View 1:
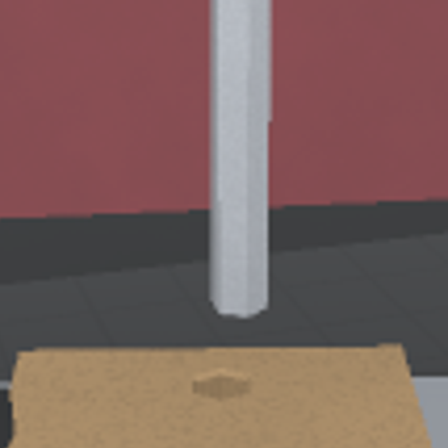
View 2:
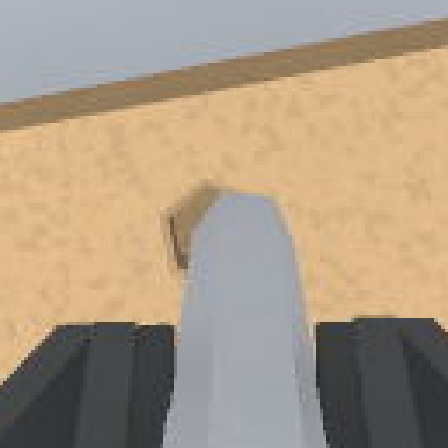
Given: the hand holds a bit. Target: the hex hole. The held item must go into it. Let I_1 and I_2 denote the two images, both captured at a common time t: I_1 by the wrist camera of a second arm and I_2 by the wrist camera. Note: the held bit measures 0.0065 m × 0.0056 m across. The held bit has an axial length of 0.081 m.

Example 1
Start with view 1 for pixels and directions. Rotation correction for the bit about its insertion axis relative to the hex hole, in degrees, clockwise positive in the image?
+13
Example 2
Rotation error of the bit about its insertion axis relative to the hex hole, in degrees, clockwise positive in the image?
-13
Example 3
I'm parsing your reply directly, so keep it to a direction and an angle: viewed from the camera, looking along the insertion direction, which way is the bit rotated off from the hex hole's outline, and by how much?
counterclockwise 13°
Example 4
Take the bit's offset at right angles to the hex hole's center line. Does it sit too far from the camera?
Yes.
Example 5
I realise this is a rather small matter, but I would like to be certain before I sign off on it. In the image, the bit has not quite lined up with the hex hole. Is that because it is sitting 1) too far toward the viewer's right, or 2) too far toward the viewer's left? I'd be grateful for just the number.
1
